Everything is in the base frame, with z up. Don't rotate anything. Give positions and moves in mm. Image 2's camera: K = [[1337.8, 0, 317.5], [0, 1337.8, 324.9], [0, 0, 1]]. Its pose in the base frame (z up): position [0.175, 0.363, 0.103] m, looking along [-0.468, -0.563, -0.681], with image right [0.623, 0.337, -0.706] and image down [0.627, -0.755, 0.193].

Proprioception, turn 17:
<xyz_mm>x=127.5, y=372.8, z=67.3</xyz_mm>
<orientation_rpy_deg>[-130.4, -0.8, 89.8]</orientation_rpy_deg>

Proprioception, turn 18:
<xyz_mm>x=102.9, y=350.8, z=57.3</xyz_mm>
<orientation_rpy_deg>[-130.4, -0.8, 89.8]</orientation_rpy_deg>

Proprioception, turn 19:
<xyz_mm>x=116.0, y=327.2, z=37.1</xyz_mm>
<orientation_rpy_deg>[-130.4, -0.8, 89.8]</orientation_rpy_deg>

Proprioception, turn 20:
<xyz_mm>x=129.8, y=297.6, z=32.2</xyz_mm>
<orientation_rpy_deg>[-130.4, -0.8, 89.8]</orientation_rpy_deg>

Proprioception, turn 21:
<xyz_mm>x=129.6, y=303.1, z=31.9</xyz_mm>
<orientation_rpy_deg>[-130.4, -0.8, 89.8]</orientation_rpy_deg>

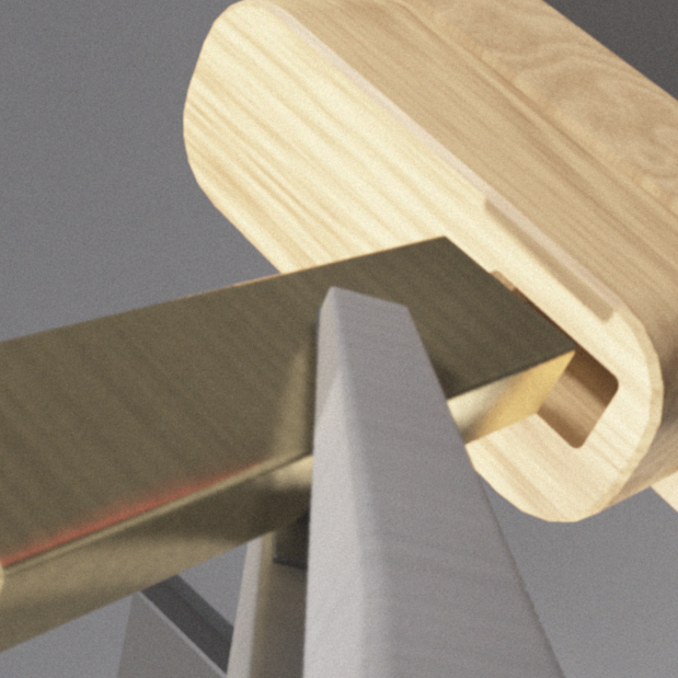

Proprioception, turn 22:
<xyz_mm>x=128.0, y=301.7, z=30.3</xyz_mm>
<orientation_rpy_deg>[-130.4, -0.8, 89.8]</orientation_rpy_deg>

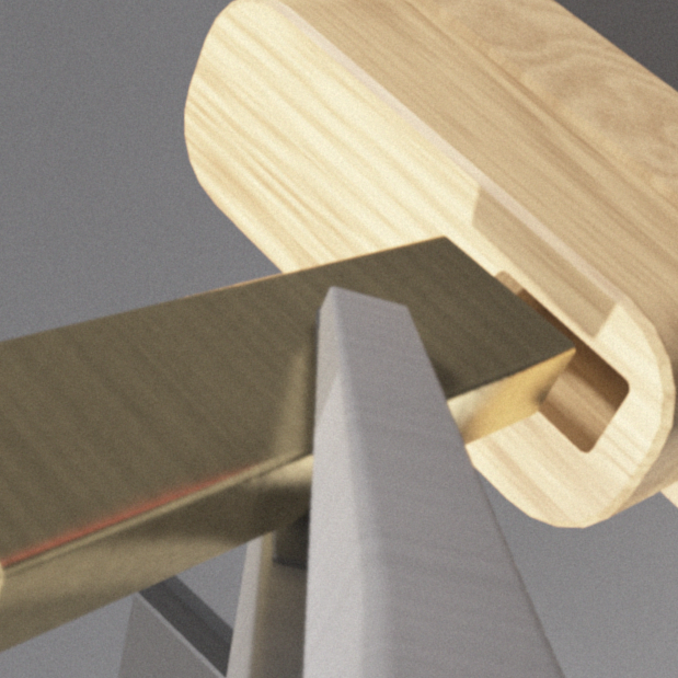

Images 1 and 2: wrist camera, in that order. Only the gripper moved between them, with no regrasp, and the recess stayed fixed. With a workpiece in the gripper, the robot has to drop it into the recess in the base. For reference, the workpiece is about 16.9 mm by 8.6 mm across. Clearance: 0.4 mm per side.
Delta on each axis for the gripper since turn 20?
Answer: x=-1.8, y=4.1, z=-1.9

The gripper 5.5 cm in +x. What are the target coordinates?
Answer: x=183.0, y=301.7, z=30.3
